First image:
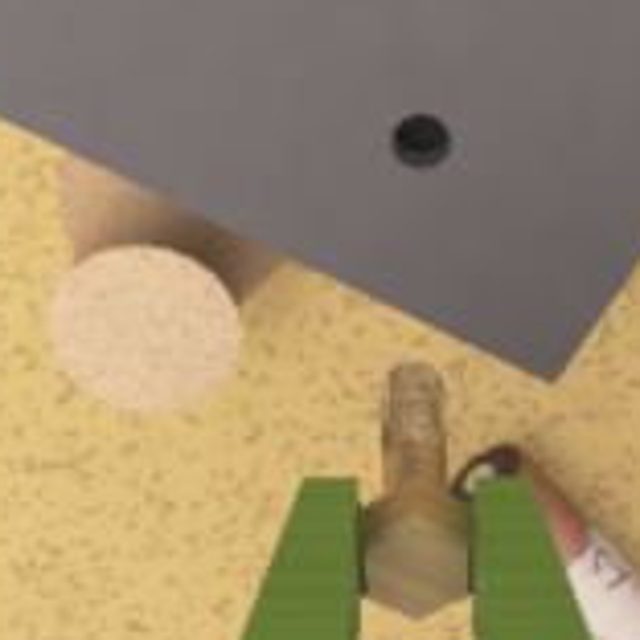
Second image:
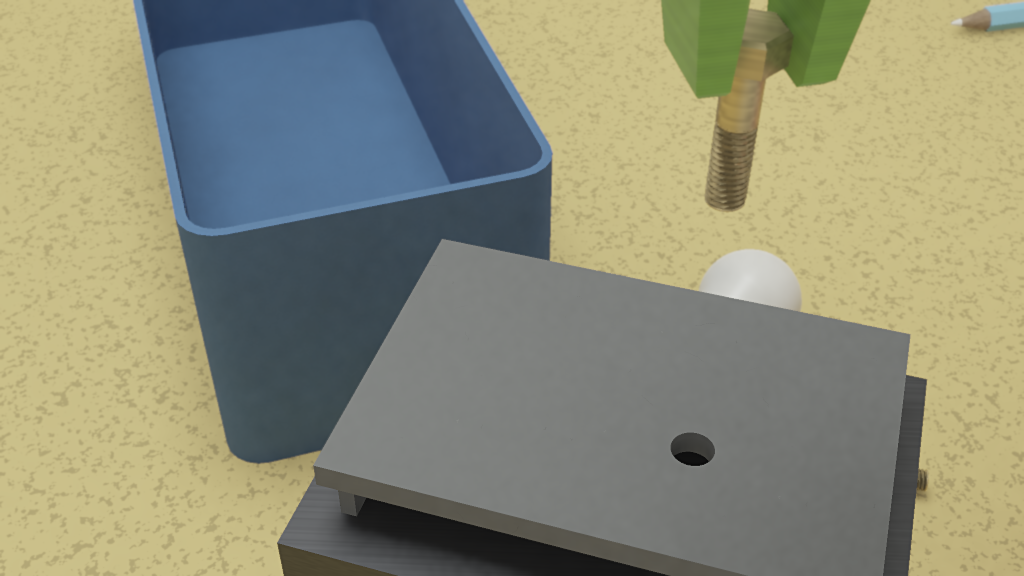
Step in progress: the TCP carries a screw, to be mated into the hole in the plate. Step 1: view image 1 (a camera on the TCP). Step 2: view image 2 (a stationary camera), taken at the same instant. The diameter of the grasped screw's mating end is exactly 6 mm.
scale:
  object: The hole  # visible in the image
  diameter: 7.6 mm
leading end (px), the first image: [413, 384]
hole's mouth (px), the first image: [421, 142]
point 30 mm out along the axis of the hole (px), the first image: [421, 256]
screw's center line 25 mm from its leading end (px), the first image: [416, 551]
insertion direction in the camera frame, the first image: [0.00, -0.41, 0.91]
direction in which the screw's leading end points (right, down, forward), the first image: [-0.01, -0.41, 0.91]
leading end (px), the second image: [724, 200]
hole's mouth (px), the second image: [692, 449]
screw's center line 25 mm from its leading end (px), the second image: [748, 44]
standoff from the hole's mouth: 54 mm
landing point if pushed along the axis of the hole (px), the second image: [689, 454]
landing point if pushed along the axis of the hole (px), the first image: [414, 148]
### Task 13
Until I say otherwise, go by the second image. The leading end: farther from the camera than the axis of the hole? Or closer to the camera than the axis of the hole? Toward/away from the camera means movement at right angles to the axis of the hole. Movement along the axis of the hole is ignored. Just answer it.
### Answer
closer
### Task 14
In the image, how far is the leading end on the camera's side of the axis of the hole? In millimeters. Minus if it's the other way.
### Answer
1
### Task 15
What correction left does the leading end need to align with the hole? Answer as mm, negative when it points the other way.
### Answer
0
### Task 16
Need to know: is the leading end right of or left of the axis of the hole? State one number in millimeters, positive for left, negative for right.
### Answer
0
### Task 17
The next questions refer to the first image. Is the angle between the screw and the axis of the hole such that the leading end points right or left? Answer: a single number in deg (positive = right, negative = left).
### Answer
-1
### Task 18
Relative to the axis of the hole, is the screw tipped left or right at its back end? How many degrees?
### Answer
right, 1°
